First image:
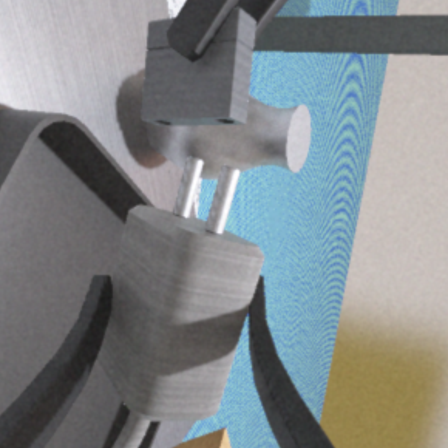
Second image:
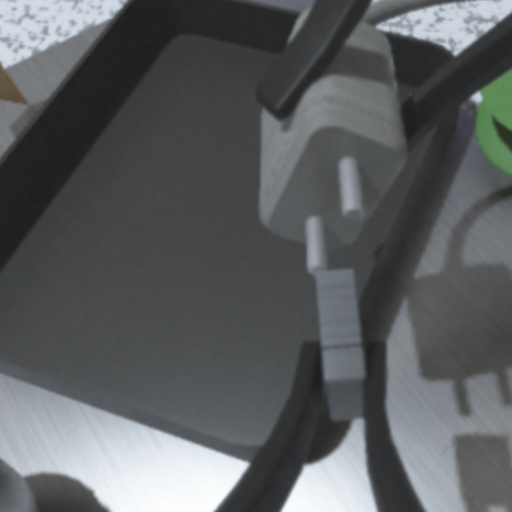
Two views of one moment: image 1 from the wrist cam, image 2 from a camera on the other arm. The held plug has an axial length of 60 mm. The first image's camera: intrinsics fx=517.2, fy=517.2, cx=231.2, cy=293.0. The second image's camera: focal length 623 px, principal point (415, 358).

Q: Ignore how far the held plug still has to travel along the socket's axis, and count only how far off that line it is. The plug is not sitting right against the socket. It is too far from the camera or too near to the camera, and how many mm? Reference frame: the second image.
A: Too near to the camera, by 7.6 mm.

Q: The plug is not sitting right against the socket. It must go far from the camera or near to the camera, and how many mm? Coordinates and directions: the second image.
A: Far from the camera, by 7.6 mm.

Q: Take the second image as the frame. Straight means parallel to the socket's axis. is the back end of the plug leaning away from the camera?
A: yes
